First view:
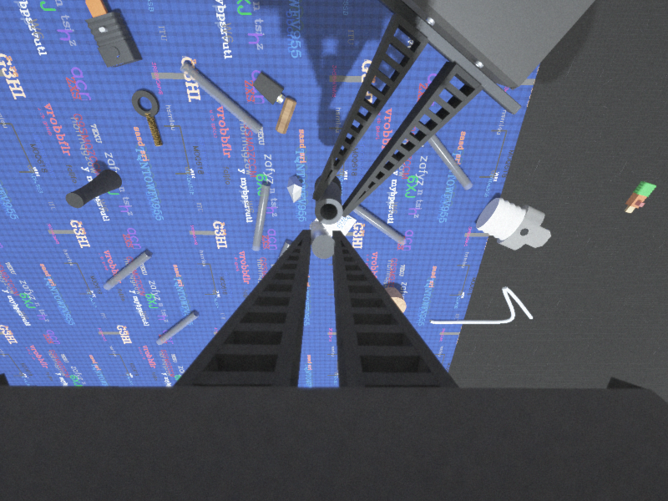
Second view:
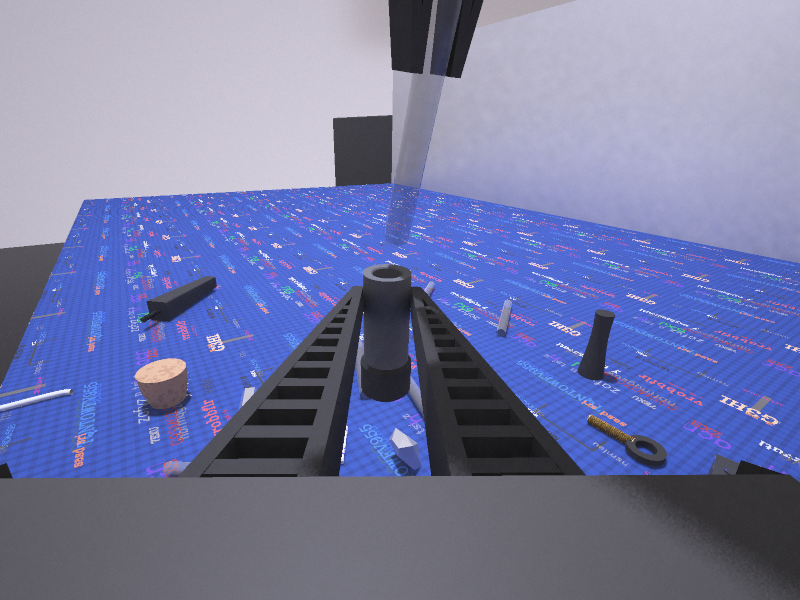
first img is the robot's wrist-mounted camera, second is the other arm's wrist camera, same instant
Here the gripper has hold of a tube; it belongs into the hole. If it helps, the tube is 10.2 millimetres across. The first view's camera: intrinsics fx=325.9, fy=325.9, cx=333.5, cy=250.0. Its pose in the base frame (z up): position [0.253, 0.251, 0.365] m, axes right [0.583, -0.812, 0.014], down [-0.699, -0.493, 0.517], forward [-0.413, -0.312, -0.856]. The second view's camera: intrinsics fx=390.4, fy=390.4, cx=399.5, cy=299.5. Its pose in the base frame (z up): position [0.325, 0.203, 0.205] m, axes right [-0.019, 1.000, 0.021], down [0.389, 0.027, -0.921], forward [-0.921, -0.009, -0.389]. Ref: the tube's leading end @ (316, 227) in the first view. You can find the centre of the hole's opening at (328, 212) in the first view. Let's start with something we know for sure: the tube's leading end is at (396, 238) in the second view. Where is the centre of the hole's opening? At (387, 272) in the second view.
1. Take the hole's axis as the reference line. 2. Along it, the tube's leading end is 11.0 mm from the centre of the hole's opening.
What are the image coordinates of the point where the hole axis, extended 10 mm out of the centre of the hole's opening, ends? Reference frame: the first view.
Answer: (329, 217)
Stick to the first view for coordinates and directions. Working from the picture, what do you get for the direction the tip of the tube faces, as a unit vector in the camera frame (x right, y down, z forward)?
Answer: [-0.09, -0.16, 0.98]
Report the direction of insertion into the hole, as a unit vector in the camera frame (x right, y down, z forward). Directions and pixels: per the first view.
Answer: [-0.03, -0.49, 0.87]
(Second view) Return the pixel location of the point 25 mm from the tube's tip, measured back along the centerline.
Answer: (407, 184)
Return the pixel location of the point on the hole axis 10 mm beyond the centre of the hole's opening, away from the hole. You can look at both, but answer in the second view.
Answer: (387, 248)
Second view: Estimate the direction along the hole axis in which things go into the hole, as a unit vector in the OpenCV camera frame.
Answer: [-0.03, 0.91, 0.42]
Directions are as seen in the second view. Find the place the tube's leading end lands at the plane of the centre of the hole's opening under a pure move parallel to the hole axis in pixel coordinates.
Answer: (395, 263)
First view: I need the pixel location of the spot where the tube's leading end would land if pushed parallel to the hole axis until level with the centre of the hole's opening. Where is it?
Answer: (316, 221)
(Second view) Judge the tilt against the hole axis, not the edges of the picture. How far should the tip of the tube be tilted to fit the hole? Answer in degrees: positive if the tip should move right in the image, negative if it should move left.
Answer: +8°
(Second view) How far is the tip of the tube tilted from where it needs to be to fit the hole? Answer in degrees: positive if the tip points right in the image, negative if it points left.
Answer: -8°
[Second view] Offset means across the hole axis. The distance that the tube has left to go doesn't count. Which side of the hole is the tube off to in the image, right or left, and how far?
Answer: Right, 3.4 mm
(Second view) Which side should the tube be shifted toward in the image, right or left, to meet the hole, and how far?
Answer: Left, 3.4 mm
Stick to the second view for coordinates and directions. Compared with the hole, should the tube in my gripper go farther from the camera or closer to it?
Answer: It should go closer to the camera.
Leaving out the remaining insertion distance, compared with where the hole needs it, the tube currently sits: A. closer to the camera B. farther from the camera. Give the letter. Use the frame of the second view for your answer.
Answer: B
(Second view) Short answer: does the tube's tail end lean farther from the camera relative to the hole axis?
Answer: no
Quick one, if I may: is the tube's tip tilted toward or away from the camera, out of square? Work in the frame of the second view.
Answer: Away
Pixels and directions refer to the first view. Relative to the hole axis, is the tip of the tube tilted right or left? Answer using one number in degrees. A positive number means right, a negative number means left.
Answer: -3
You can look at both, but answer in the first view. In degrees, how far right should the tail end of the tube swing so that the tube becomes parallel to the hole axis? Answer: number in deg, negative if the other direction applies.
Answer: -3
